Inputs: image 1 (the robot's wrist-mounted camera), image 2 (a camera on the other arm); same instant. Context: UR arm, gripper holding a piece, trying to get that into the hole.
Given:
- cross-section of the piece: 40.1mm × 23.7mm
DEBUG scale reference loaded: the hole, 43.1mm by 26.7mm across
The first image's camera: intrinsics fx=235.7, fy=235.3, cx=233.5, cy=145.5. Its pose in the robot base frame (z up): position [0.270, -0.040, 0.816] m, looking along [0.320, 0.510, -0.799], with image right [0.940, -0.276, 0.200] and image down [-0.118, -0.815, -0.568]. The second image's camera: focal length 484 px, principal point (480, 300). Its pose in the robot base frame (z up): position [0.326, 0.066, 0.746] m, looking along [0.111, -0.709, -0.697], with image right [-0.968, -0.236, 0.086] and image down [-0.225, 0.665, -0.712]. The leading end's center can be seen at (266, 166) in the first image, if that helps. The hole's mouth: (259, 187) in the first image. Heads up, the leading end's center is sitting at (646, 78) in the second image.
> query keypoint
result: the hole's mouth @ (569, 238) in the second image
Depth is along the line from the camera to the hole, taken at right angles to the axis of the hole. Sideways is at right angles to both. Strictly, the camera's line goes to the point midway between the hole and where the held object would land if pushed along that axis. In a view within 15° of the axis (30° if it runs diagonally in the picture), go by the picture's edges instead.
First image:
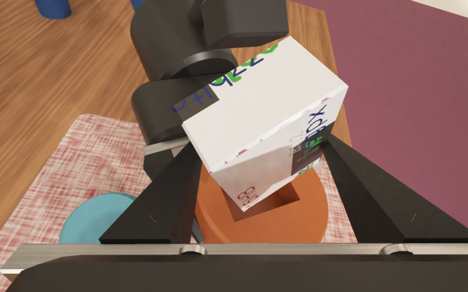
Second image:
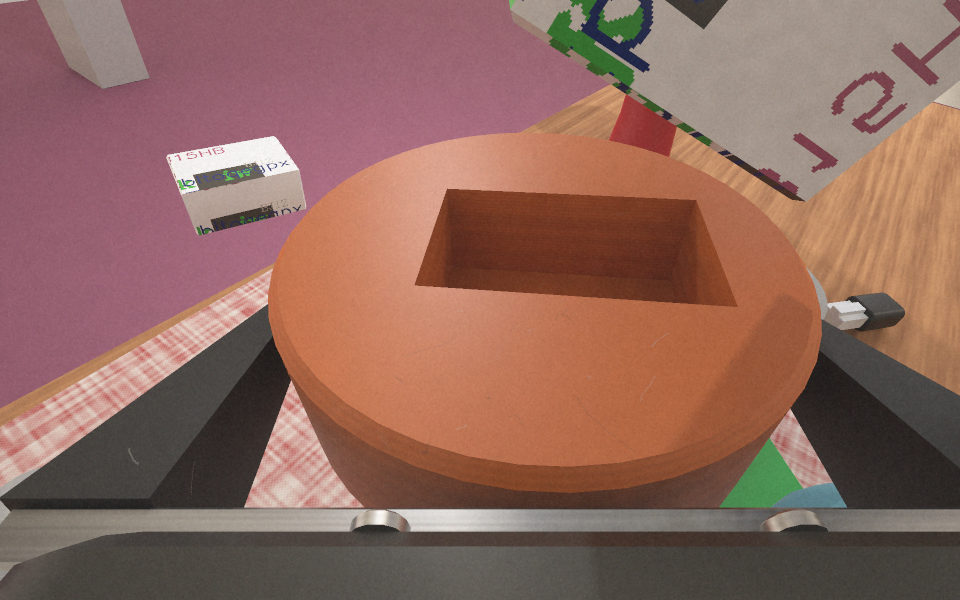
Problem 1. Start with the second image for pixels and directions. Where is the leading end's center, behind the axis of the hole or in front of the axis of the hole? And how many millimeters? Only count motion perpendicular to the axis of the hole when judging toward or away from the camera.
0.1 mm in front

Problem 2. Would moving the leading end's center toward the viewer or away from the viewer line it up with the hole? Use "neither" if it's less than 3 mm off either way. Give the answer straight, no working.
neither

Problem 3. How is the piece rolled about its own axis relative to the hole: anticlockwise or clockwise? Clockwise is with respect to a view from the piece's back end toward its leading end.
anticlockwise

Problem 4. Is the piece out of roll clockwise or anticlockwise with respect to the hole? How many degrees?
8° anticlockwise

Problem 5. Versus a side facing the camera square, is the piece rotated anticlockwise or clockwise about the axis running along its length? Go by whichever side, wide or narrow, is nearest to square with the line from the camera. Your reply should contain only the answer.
anticlockwise

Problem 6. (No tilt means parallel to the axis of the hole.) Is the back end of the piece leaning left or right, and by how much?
Right, 30°

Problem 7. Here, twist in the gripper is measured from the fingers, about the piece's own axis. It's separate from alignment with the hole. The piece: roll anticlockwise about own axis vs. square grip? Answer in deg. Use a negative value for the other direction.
31

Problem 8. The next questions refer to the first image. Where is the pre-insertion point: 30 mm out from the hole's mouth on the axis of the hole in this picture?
(284, 159)

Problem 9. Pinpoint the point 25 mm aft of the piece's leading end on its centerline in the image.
(262, 143)

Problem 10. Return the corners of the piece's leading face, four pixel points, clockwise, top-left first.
(220, 170), (286, 128), (316, 162), (244, 209)

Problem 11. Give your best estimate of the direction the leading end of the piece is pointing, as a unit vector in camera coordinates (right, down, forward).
[0.19, 0.42, 0.89]

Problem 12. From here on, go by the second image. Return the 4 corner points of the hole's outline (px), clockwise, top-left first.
(447, 188), (696, 200), (738, 307), (414, 285)

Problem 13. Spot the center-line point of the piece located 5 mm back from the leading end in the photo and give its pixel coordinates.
(677, 38)

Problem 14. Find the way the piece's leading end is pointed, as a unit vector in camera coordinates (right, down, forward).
[-0.49, 0.60, 0.63]

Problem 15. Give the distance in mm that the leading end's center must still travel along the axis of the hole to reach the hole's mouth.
24.1 mm

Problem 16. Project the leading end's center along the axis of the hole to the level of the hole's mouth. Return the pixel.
(612, 244)

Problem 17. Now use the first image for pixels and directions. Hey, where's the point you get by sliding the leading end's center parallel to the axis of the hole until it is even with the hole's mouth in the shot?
(248, 188)
